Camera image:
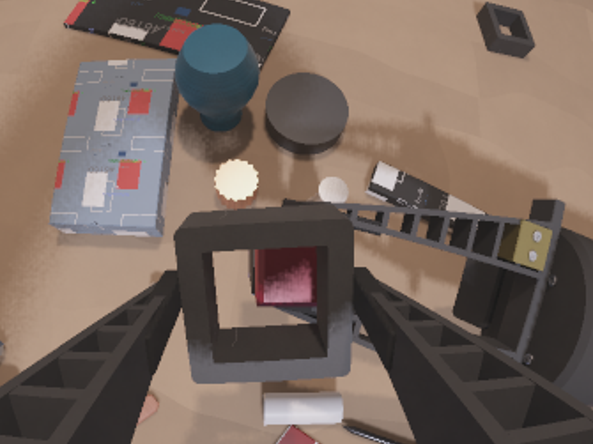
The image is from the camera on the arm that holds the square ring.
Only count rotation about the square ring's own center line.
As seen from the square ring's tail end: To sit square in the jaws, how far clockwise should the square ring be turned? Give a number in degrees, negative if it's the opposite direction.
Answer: 2

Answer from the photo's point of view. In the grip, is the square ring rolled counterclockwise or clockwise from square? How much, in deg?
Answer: counterclockwise, 2 deg

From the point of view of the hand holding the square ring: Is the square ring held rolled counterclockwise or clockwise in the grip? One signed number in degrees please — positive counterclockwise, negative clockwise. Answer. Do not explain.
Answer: 2
